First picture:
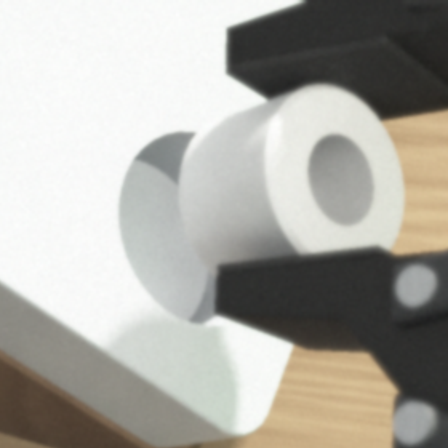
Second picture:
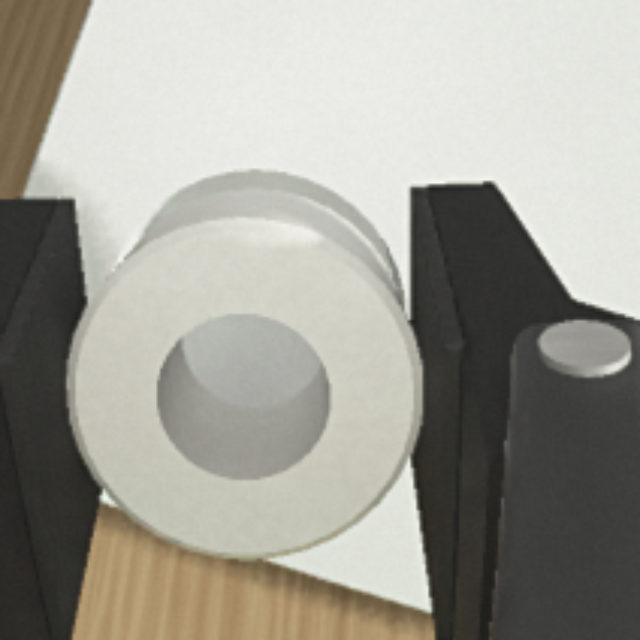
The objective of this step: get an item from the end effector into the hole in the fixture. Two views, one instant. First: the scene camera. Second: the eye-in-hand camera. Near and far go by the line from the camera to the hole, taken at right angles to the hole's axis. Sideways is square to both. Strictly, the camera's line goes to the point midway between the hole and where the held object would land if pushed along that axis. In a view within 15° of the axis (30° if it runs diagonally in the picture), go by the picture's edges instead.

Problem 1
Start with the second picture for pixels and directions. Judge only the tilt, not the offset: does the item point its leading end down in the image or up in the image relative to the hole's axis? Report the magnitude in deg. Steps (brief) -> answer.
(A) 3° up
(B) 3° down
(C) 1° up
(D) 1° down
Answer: Leading end at [254, 338]
10 mm back along its center line: [248, 371]
If it were straight, that would be at [248, 364]
The difference has a component of 7.0 px down in the image
At about 13.84 px/mm, that's 7.0 / 13.84 = 0.5 mm
Its rear end leans asin(0.5 / 10) = 3° that way, so its leading end points up in the image
Answer: A
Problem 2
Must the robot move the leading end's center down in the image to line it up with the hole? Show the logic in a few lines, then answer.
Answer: Leading end at [254, 338], hole at [255, 320]
Gap along the axis ≈ 11.9 mm
Pushed straight in, it lands at [259, 313]
Its miss has a component of 7.3 px up in the image
Scale that way ≈ 11.19 px/mm
Offset = 7.3 / 11.19 = 0.7 mm
Answer: Yes
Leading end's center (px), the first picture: [250, 206]
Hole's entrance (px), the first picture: [199, 228]
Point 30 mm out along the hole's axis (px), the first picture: [346, 179]
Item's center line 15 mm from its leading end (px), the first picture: [330, 183]
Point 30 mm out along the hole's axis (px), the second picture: [238, 399]
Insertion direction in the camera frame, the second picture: [-0.01, -0.02, 1.00]
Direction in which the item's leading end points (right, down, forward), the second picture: [-0.01, -0.07, 1.00]
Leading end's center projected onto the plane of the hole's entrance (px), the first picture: [196, 224]
